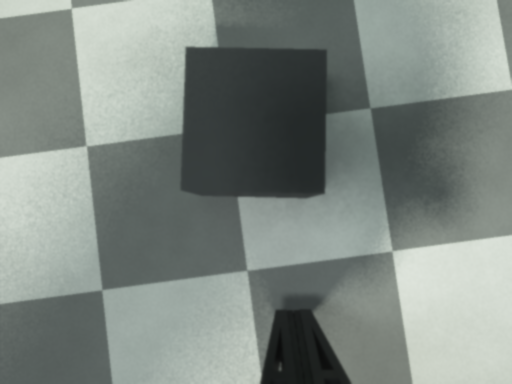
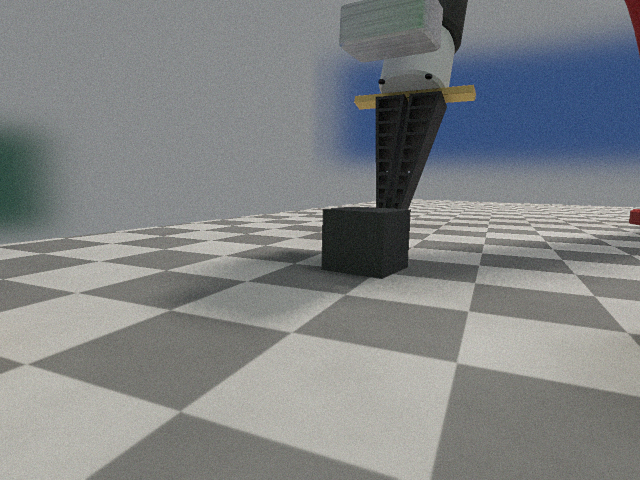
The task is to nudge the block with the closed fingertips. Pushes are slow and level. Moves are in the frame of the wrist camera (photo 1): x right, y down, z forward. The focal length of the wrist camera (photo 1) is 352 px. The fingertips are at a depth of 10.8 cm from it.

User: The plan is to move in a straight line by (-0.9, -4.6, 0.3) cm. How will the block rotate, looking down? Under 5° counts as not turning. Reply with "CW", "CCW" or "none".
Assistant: none

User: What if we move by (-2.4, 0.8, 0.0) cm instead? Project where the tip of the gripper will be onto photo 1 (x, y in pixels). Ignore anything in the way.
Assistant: (214, 352)

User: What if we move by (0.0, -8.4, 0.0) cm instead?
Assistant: (292, 52)

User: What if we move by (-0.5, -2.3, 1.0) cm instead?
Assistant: (275, 245)

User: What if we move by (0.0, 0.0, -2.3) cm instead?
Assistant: (302, 361)

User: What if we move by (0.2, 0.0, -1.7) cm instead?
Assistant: (307, 350)

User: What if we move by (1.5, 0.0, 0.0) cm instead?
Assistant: (340, 326)
